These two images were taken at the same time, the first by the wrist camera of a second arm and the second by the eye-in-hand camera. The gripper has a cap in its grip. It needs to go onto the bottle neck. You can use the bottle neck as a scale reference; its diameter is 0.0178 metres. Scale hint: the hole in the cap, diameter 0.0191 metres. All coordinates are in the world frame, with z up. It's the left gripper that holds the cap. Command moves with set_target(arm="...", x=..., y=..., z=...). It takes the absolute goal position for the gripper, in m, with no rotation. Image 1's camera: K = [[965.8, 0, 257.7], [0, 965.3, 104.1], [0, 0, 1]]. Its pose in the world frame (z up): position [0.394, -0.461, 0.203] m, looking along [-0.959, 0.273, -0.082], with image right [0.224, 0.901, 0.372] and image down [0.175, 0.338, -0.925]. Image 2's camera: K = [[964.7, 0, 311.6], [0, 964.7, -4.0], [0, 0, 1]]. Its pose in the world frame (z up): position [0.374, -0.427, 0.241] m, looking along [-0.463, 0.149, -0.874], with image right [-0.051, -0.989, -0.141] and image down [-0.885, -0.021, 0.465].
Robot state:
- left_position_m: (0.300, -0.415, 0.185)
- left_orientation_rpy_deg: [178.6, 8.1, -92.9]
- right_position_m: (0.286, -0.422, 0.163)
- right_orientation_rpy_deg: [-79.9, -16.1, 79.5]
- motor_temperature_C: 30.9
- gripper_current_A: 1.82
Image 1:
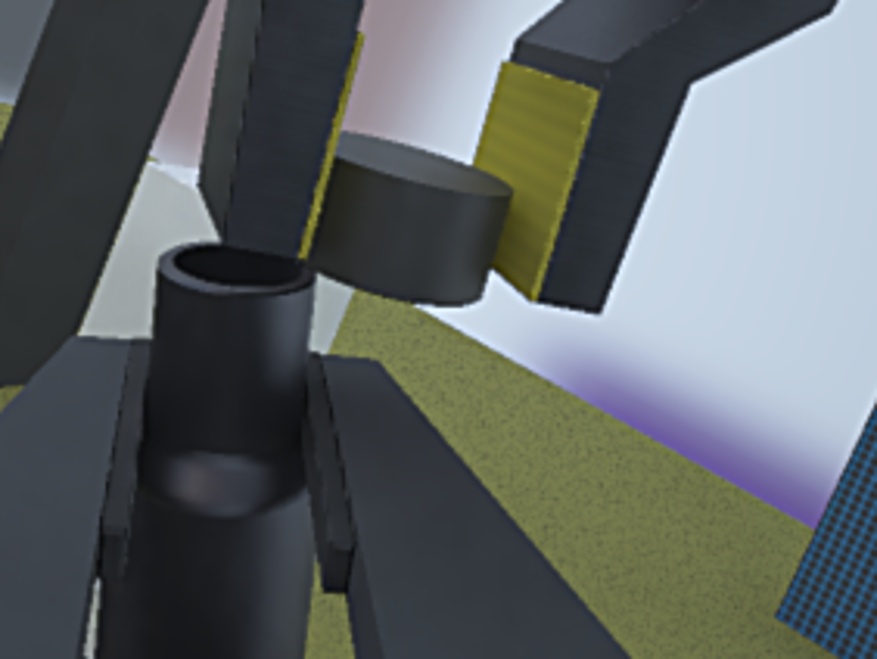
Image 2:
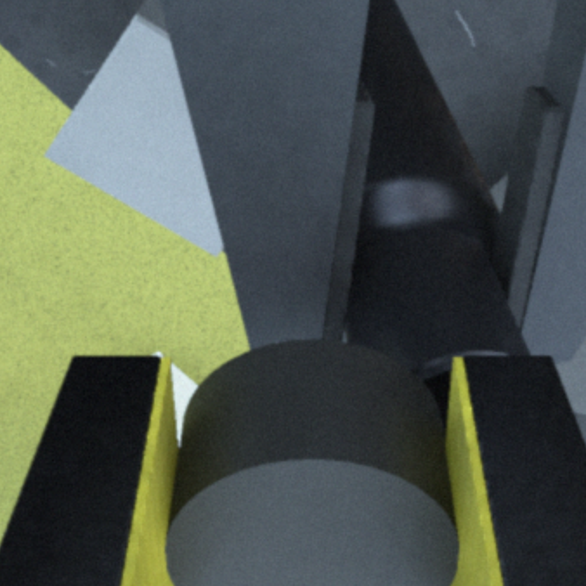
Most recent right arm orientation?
[-79.9, -16.1, 79.5]

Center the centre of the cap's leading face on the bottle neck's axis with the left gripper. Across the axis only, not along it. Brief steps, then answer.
Now at (0.300, -0.415, 0.185)
Move by (-0.004, -0.014, -0.004)
x: 0.300 - 0.004 = 0.296
y: -0.415 - 0.014 = -0.429
z: 0.185 - 0.004 = 0.181
So: set_target(arm="left", x=0.296, y=-0.429, z=0.181)

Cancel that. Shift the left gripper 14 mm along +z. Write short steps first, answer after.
Now at (0.300, -0.415, 0.185)
Move by (0.000, 0.000, 0.014)
x: 0.300 + 0.000 = 0.300
y: -0.415 + 0.000 = -0.415
z: 0.185 + 0.014 = 0.199
So: set_target(arm="left", x=0.300, y=-0.415, z=0.199)
